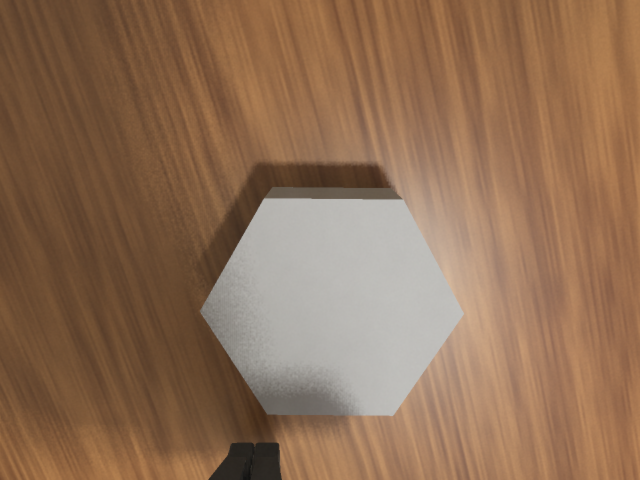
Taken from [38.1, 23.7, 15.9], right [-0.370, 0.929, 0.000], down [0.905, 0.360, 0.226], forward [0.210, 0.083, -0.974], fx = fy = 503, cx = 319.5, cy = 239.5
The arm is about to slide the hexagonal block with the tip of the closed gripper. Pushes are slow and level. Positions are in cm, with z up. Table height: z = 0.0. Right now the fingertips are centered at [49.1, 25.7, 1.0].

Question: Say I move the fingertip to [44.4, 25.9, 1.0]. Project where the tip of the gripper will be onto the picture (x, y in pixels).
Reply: [311, 340]

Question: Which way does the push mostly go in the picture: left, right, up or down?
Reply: up

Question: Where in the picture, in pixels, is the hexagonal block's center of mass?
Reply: [331, 298]

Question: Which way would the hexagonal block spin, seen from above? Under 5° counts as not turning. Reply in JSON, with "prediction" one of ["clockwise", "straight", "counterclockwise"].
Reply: {"prediction": "straight"}
